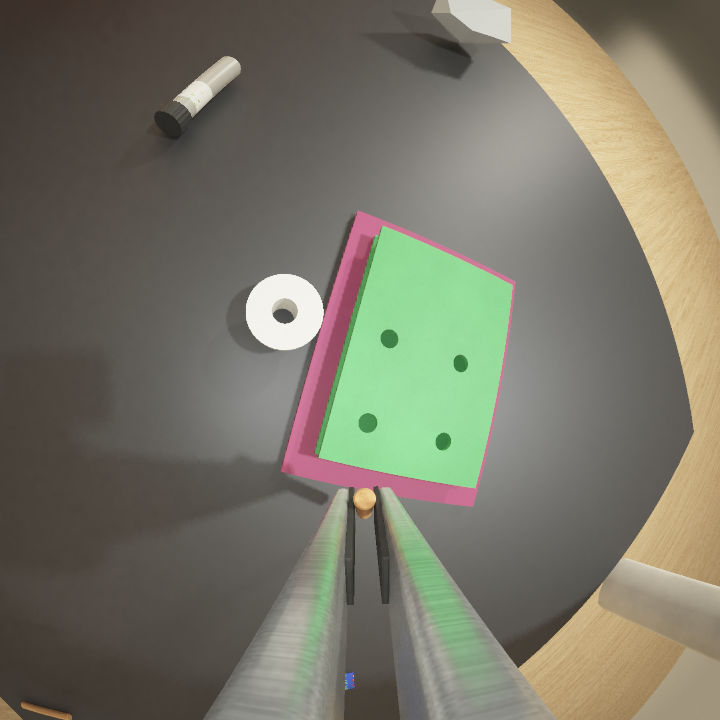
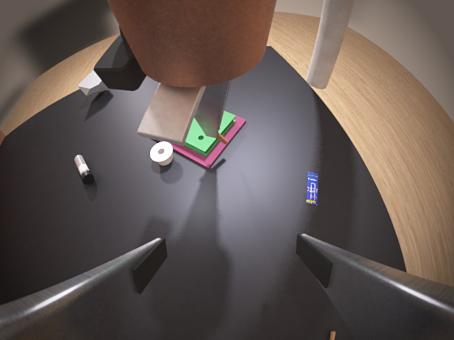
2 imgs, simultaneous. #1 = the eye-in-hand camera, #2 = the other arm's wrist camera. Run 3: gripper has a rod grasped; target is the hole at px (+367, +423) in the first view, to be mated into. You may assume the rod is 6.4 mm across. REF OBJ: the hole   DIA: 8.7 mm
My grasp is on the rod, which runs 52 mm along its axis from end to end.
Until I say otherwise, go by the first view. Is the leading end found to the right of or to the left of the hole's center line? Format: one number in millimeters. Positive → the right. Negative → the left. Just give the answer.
-3
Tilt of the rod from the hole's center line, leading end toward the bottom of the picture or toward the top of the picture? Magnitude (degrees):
23° down
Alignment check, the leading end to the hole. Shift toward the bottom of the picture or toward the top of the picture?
Up
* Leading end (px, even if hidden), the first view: (363,511)
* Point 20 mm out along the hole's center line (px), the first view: (383,426)
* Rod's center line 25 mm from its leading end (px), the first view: (364,506)
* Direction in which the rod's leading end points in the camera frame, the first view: [0.02, 0.50, 0.87]
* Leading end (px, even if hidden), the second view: (225,142)
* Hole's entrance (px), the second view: (200,137)
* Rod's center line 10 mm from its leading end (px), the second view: (222,139)
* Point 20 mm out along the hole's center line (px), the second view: (198,128)
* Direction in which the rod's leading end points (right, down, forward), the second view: [0.47, 0.31, 0.82]
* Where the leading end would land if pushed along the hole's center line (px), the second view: (226,145)
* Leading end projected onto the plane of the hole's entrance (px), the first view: (360,508)
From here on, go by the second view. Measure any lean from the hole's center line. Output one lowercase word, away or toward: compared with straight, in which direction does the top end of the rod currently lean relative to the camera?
toward
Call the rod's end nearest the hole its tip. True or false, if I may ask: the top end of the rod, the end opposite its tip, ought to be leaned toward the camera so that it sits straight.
False
